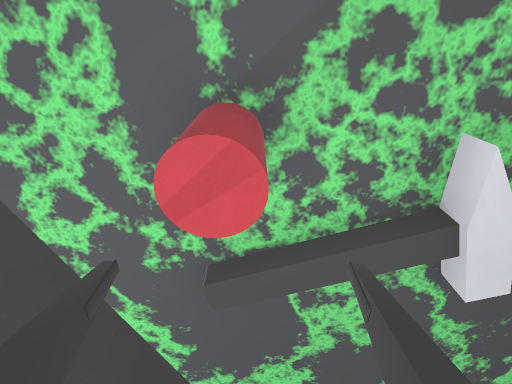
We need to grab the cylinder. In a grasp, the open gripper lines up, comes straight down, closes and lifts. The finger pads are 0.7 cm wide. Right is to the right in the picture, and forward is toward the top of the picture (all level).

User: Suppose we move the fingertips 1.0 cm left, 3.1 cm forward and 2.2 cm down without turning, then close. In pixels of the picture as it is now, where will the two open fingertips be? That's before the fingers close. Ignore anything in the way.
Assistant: (102, 180) and (322, 182)

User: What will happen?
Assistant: It's held firmly, and lifts cleanly.
